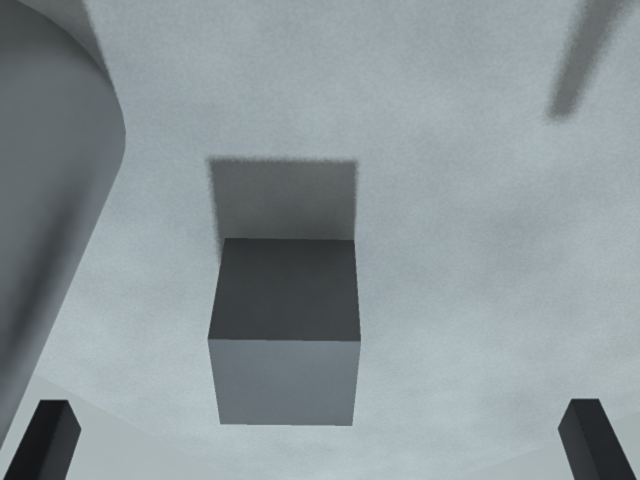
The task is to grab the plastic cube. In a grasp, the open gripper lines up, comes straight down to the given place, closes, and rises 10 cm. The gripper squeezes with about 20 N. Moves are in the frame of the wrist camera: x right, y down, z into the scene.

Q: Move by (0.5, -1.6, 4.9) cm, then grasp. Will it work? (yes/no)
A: yes

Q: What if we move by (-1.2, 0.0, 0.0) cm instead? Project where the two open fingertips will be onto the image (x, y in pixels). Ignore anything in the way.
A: (17, 415) and (506, 414)

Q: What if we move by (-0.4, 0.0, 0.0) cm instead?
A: (57, 415) and (546, 414)

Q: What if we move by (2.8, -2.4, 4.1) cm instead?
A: (236, 284) and (607, 283)

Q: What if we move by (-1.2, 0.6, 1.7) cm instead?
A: (55, 418) and (486, 418)

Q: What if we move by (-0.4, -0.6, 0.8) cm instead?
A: (72, 378) and (533, 377)

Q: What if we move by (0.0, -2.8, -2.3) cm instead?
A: (21, 291) and (617, 290)
